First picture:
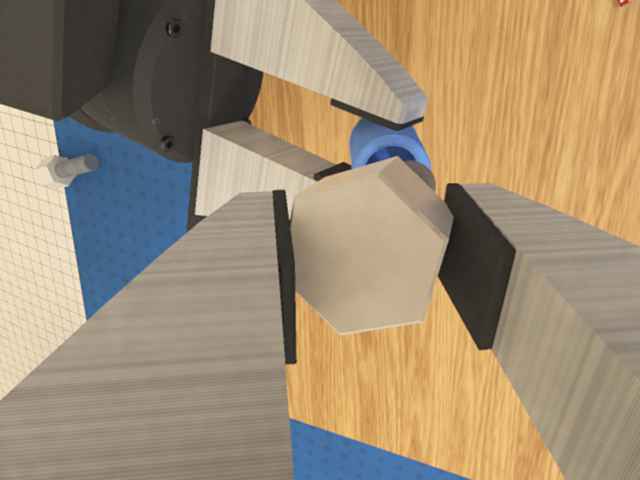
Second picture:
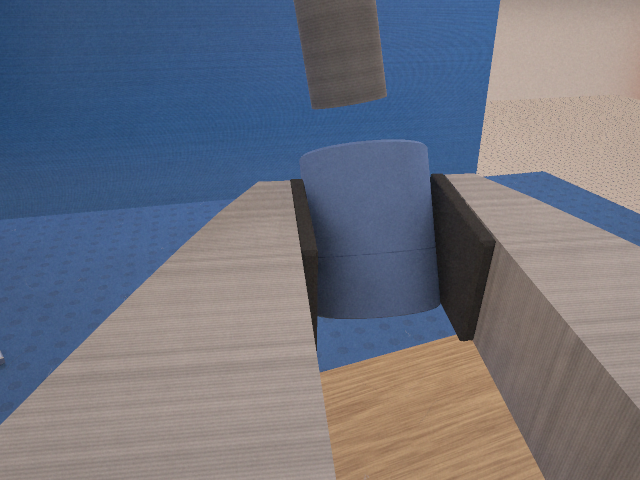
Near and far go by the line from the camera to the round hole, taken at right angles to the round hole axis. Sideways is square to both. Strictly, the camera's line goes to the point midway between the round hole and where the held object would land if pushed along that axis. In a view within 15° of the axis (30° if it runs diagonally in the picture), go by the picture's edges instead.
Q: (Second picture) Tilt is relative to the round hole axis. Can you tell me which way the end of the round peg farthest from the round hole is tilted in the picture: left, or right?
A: Left
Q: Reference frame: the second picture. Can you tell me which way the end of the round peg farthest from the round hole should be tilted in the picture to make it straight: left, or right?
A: Right
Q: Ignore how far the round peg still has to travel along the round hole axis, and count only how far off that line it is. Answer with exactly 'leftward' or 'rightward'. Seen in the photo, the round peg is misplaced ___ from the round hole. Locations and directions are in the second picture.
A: leftward
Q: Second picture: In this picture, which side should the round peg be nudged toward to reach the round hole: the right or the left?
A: It should be nudged toward the right.
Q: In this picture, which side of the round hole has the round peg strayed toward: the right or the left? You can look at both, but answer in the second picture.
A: It has strayed toward the left.
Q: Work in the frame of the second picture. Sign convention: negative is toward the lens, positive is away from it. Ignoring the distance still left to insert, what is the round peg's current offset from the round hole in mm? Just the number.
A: 2.9
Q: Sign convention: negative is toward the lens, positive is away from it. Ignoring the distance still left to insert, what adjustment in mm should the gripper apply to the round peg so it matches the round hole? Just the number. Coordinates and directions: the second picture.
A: -2.9
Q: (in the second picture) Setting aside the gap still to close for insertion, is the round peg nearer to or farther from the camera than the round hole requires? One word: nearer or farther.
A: farther
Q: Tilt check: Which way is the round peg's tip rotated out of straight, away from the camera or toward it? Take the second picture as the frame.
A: The tip is rotated 20° away from the camera.
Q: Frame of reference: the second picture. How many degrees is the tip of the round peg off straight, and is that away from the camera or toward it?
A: 20°, away from the camera
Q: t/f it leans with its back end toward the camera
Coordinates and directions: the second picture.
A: true
